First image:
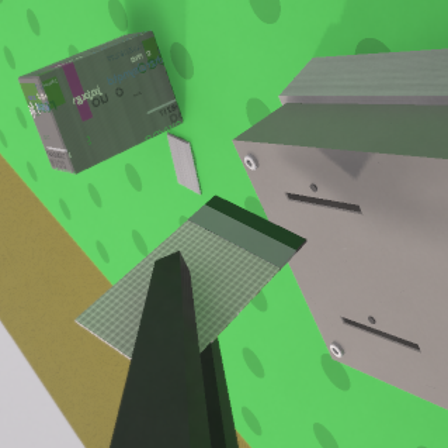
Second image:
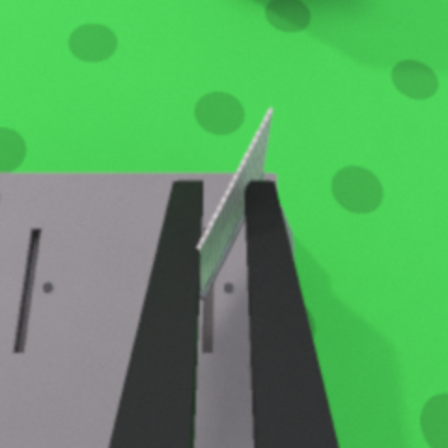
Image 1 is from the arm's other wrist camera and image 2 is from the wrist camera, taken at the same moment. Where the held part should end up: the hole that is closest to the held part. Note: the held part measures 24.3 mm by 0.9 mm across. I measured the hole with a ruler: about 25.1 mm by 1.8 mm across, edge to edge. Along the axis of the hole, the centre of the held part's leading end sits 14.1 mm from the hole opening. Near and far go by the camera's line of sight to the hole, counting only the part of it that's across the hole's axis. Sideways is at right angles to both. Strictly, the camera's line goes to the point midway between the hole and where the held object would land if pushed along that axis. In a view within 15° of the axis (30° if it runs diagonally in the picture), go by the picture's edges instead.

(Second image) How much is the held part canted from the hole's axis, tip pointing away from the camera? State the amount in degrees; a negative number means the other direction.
12.5

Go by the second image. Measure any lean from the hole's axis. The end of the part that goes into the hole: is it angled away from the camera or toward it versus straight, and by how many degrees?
Away from the camera, 12.5°

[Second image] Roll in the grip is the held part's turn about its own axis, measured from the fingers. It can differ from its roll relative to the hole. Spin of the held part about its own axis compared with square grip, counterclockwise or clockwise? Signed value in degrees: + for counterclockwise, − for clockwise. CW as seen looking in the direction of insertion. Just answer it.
-27.4

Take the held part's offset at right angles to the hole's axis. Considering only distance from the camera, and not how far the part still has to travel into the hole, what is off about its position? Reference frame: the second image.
It is too far from the camera

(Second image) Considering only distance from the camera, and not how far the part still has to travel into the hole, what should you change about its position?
Move it closer to the camera

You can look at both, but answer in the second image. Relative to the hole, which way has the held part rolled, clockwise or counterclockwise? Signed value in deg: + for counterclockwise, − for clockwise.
-27.4
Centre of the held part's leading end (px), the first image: [259, 217]
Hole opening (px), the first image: [321, 202]
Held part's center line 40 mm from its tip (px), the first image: [135, 337]
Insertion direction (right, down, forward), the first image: [0.76, -0.48, 0.44]
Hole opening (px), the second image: [208, 288]
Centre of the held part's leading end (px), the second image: [232, 241]
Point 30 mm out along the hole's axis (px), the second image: [207, 219]
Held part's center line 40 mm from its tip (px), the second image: [235, 183]
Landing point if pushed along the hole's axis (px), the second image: [231, 271]
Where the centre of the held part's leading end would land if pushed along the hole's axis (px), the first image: [303, 183]

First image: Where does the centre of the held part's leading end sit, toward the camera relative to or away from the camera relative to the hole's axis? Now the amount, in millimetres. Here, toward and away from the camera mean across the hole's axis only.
Away, 1 mm

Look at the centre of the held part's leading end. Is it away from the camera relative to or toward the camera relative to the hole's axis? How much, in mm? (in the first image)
Away, 1 mm
